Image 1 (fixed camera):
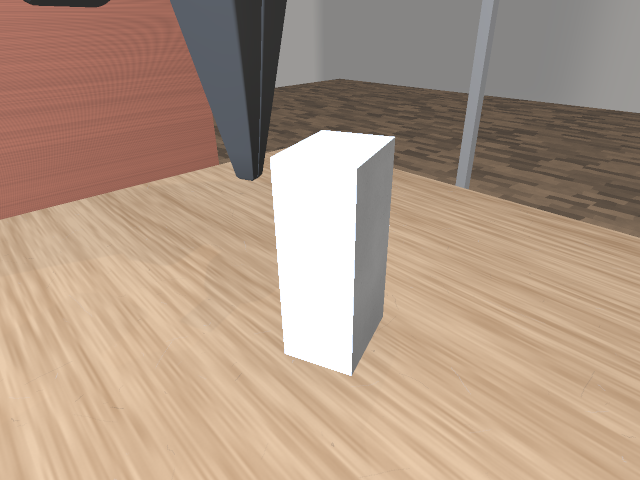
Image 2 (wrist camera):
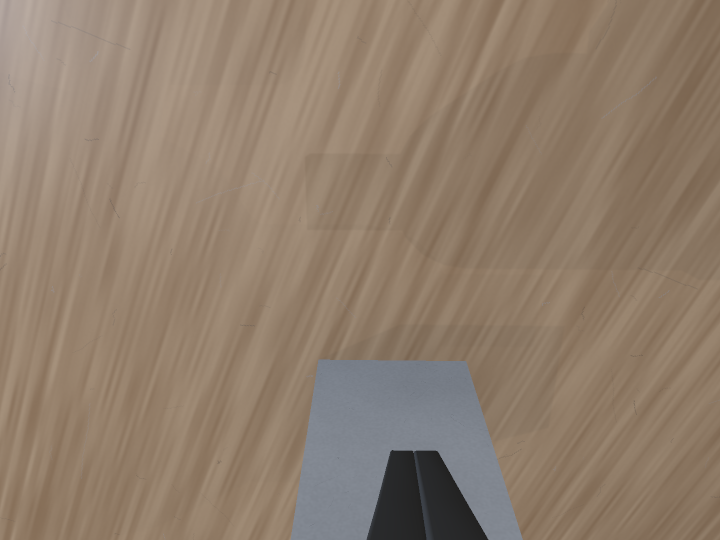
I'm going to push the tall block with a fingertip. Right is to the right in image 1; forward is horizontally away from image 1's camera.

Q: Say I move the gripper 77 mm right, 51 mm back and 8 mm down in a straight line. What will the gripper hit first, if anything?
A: The tall block
